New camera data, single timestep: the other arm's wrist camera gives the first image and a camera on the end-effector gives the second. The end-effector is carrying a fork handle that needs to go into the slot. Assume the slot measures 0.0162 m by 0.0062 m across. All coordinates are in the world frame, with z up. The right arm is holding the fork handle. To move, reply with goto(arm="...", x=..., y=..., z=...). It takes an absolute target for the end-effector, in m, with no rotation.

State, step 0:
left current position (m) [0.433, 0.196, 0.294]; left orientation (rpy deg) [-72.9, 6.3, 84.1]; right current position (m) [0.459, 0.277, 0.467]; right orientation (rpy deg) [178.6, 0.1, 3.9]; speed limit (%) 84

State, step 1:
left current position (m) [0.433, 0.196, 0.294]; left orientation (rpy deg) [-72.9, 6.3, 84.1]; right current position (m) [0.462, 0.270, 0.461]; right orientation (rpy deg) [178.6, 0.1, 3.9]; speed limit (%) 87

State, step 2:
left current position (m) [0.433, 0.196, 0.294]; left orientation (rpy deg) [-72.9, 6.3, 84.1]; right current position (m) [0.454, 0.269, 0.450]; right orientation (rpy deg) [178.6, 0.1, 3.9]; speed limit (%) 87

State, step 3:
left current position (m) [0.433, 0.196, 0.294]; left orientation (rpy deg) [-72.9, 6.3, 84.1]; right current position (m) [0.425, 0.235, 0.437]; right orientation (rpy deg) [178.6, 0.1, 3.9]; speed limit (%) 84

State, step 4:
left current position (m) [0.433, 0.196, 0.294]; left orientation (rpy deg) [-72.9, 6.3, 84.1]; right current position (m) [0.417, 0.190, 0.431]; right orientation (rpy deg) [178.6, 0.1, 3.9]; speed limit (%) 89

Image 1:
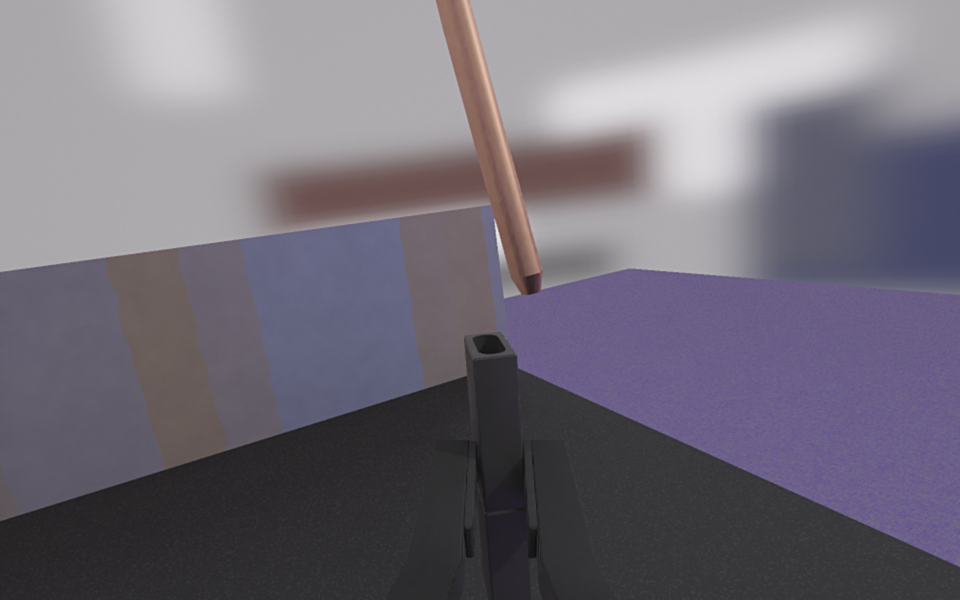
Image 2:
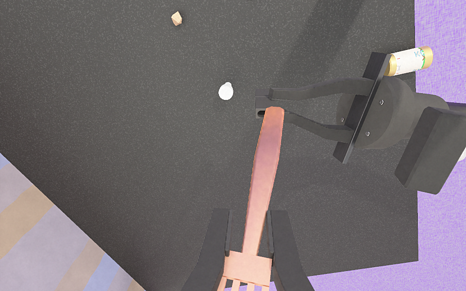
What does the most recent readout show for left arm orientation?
[-72.9, 6.3, 84.1]
